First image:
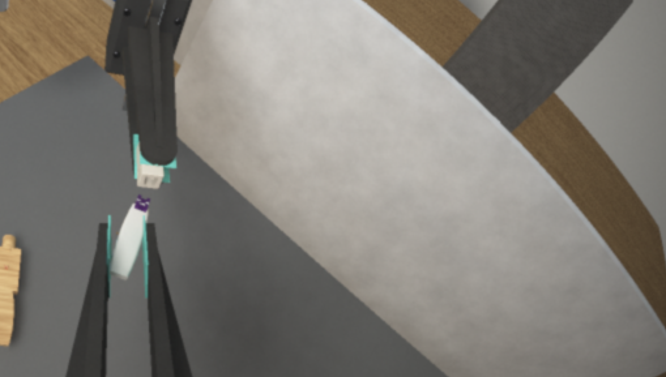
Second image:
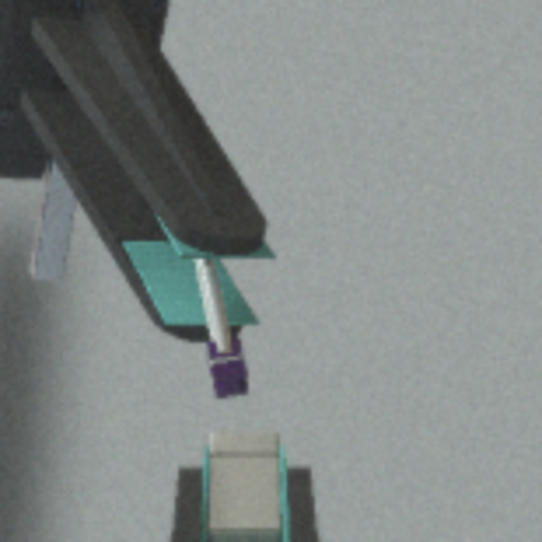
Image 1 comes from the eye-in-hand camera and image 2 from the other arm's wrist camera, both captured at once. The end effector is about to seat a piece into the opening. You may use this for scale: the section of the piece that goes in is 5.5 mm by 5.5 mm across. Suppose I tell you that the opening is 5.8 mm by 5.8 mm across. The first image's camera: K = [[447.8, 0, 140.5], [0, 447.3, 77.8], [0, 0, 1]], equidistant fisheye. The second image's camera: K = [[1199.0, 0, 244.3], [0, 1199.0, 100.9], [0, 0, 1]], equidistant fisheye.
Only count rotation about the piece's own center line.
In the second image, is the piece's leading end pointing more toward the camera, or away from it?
Toward
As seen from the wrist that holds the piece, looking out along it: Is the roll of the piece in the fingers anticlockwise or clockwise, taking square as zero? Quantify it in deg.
17.2° clockwise
